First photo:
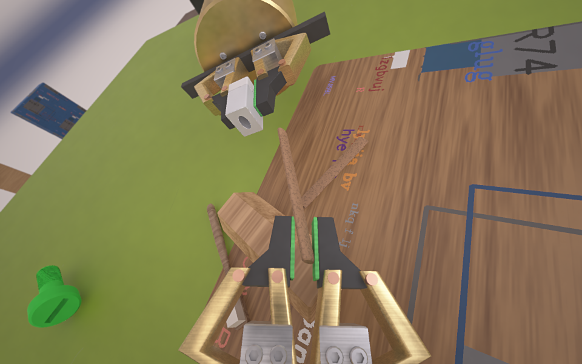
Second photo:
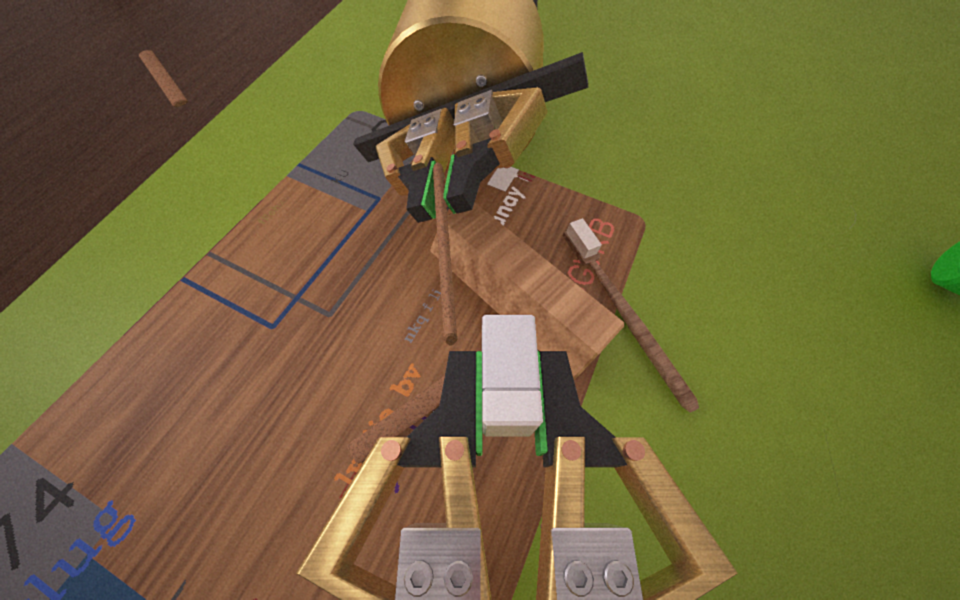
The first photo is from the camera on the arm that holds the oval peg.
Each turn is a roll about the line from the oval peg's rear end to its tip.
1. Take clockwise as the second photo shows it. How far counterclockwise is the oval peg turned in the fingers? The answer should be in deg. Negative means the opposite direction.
-27
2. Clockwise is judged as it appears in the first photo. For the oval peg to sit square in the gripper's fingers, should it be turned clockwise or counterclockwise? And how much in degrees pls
Clockwise, 27°
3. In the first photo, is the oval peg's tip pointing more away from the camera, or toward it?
Away
